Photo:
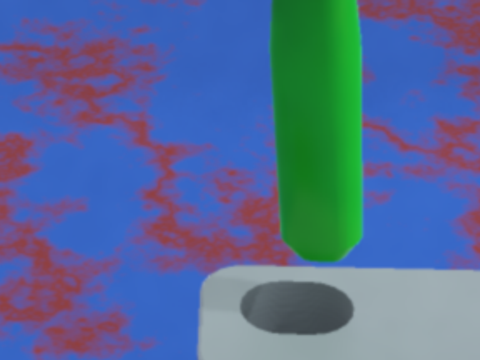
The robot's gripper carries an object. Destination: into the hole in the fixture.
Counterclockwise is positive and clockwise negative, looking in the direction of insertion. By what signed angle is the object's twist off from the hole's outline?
-13°
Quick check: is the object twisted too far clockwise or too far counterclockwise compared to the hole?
clockwise
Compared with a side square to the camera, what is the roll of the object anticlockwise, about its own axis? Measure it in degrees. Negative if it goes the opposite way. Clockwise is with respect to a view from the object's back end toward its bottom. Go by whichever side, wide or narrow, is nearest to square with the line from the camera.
-12
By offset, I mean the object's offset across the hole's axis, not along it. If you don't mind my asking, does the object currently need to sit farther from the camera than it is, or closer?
closer
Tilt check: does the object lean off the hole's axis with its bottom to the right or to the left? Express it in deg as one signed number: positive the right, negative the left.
5
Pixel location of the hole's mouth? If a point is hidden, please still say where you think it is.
(296, 307)
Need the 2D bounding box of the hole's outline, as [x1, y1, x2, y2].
[240, 281, 353, 334]
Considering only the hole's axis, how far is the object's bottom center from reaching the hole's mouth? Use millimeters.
11 mm
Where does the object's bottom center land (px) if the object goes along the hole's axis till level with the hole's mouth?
(318, 302)
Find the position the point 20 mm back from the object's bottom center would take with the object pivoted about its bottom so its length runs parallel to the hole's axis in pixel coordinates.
(329, 153)
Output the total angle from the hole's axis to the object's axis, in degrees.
5
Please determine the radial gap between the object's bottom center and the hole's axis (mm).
5
